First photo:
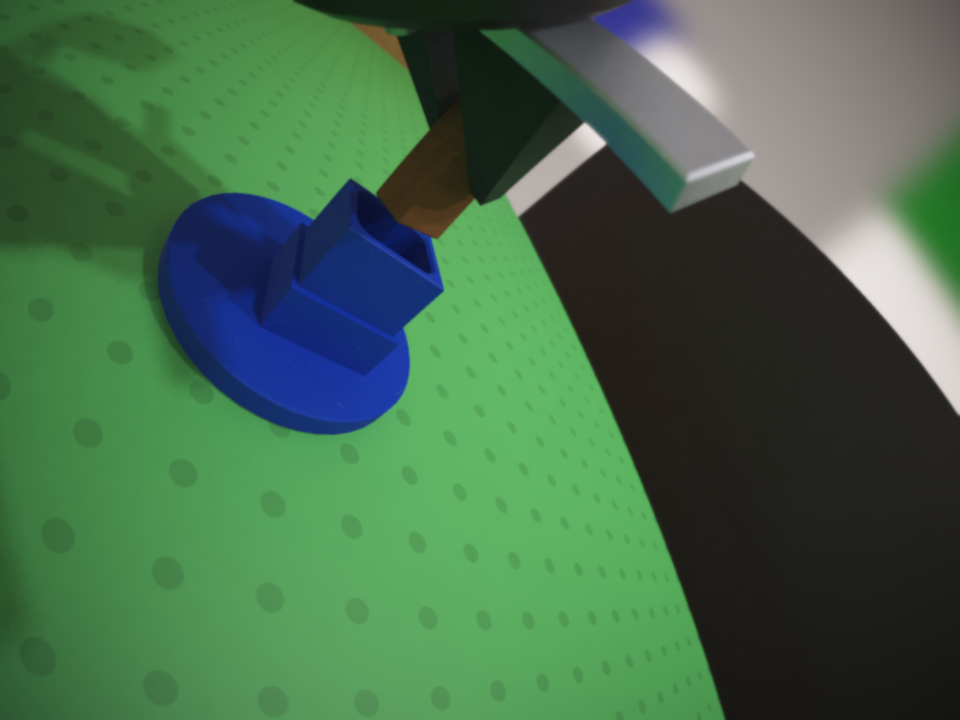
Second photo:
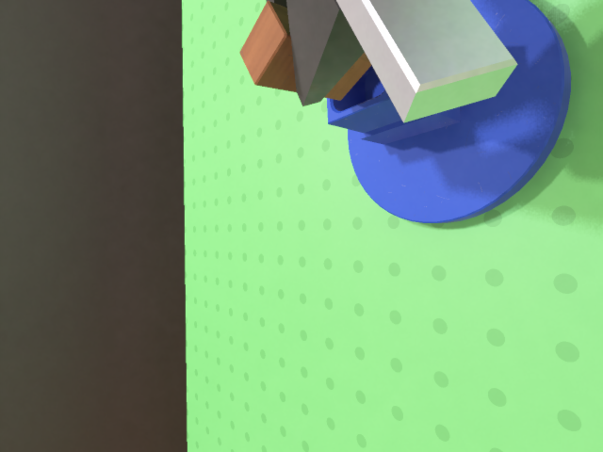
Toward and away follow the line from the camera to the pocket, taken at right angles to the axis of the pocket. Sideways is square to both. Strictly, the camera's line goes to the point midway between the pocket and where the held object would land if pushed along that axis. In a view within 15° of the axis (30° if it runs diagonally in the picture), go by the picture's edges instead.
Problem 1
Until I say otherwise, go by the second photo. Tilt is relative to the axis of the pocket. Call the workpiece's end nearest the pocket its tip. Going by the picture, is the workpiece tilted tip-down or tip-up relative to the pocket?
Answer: tip-up
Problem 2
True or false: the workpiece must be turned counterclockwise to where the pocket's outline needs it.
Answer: False
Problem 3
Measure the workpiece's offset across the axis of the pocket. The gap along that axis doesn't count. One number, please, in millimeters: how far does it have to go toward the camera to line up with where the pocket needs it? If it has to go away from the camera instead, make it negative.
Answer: -1 mm
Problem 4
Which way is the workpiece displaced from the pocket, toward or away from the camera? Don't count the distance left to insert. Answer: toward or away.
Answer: toward
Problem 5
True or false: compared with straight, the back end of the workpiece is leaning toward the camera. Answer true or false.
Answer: true
